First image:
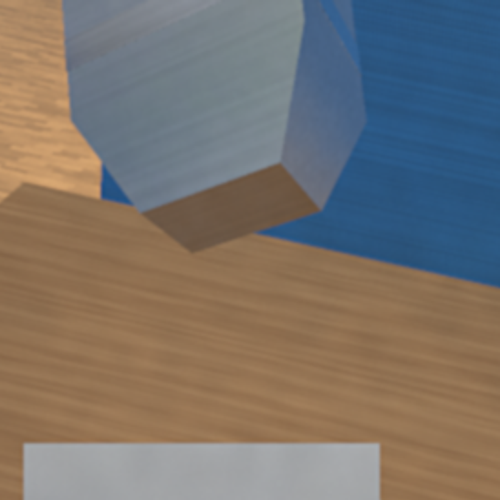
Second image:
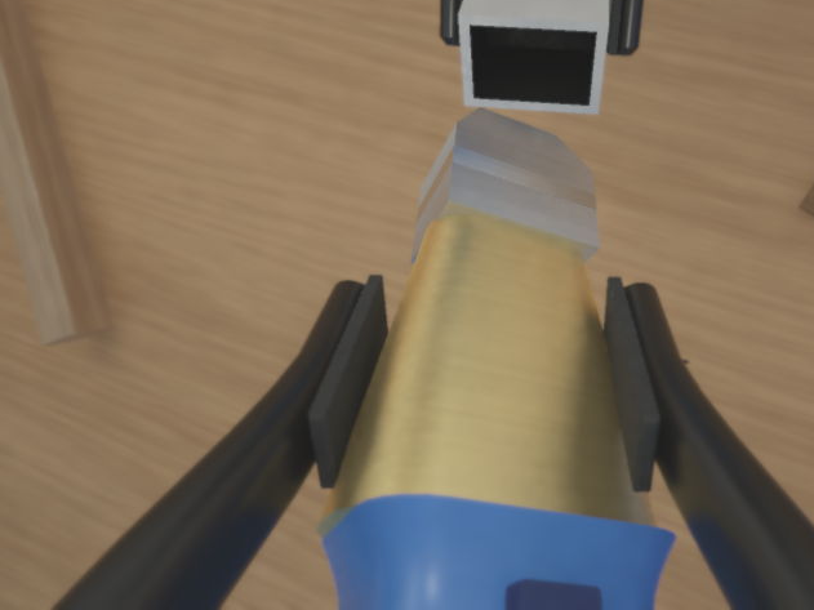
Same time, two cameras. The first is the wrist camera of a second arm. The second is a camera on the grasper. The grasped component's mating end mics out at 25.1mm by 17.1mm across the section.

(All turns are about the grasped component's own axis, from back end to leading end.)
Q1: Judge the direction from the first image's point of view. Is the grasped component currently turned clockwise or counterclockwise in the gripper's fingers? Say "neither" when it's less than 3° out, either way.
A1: counterclockwise
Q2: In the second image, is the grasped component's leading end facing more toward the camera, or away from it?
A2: away
